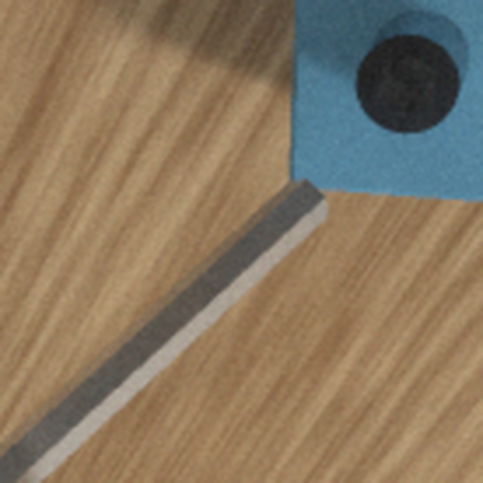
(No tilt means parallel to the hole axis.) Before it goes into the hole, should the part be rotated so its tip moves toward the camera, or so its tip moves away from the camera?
It should be rotated so its tip moves away from the camera.

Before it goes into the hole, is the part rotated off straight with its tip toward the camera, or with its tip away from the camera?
It's rotated with its tip toward the camera.

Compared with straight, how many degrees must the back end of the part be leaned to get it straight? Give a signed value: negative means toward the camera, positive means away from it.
-30°

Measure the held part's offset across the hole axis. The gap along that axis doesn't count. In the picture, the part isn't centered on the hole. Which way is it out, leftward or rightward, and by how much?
Leftward, 3.4 mm

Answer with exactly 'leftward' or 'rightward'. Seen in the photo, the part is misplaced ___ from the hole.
leftward

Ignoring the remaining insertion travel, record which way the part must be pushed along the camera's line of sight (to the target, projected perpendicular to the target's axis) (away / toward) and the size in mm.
Toward, 11.9 mm

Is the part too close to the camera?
No.

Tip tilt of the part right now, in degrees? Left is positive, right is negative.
-19°
